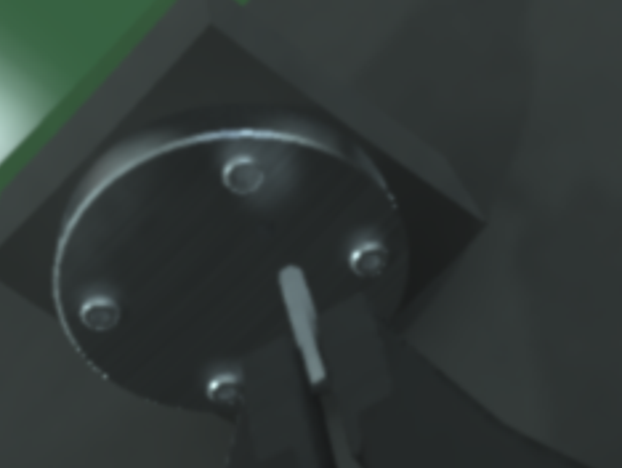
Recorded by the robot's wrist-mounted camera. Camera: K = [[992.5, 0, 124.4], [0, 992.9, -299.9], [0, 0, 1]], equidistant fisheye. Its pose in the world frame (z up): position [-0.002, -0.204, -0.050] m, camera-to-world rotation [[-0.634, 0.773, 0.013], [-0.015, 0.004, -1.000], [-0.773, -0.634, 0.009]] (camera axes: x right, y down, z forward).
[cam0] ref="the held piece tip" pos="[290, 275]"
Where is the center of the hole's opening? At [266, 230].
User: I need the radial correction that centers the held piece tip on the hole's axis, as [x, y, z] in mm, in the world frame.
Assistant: [0.9, 0.0, 2.5]
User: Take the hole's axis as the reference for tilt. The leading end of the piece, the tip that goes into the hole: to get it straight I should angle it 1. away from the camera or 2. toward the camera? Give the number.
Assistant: 2
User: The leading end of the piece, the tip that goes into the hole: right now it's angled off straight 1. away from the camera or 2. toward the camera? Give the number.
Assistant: 1
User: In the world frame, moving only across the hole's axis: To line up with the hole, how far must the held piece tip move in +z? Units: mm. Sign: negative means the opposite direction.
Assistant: 2.5
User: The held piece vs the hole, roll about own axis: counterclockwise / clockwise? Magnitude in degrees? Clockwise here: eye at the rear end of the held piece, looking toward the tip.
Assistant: Can't tell exactly from this view: probably between 28.0° clockwise and 7.0° counterclockwise. I'd look again from closer, or from another side.
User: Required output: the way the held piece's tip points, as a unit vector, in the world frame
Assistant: [0.09, -0.99, -0.09]
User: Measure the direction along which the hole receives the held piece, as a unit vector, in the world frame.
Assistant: [0.00, -1.00, 0.00]
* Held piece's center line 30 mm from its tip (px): [318, 364]
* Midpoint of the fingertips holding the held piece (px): [312, 340]
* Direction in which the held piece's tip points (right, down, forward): [0.03, 0.12, 0.99]
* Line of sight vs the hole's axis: 31.8°
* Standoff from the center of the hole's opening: 13.9 mm
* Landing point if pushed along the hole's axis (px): [280, 233]
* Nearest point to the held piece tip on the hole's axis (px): [275, 271]
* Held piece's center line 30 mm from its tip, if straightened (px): [317, 386]
